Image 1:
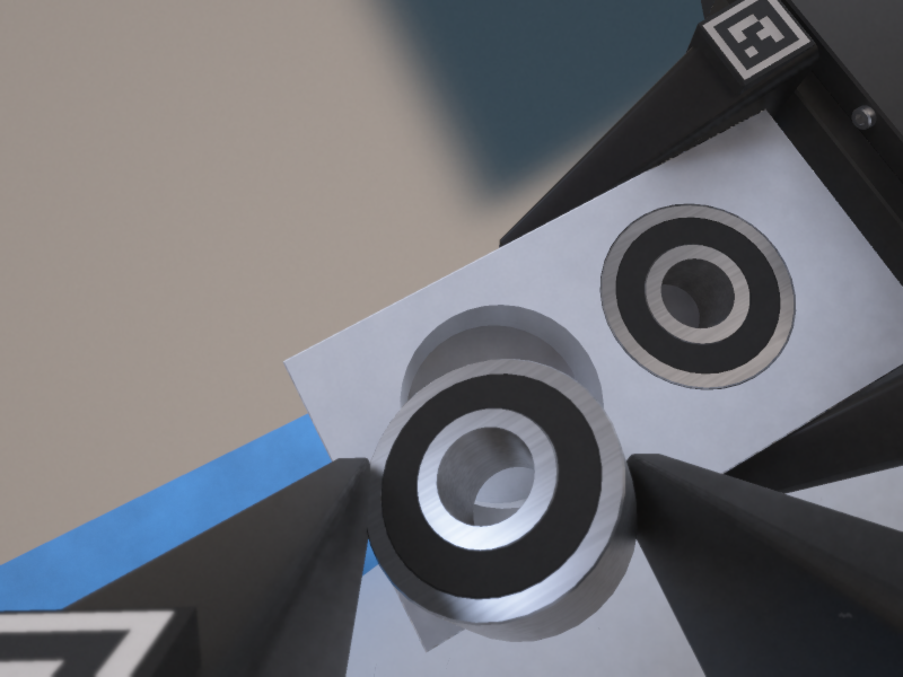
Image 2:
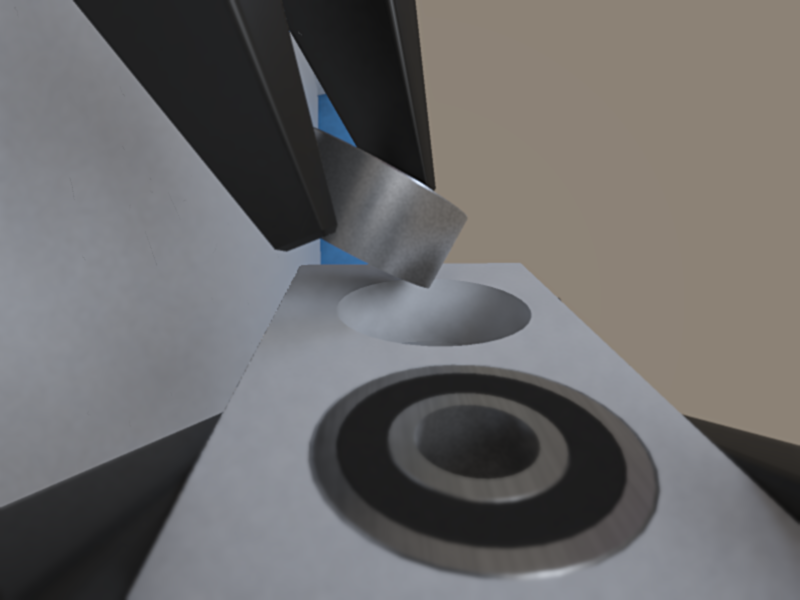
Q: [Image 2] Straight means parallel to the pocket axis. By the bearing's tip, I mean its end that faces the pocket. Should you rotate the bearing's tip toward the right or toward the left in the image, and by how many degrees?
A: Toward the right, 28.2°
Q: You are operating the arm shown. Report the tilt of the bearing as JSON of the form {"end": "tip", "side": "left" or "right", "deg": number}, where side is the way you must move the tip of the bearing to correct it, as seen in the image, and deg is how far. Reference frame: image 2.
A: {"end": "tip", "side": "right", "deg": 28.2}
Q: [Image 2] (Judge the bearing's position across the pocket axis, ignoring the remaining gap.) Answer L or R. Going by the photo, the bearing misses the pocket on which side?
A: L
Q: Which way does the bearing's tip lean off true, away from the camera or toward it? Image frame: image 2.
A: Toward
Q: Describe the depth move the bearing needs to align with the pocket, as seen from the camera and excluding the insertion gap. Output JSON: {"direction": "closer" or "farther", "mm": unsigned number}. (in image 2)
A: {"direction": "closer", "mm": 8}
